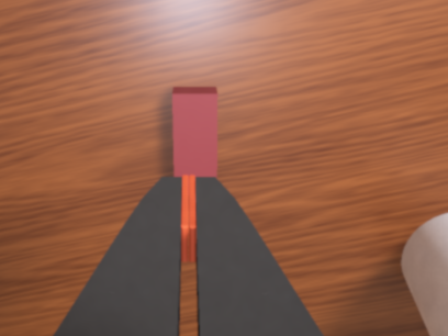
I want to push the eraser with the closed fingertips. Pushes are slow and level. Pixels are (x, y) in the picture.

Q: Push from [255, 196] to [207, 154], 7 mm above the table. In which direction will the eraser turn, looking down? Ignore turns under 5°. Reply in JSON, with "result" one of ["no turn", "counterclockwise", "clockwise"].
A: {"result": "clockwise"}
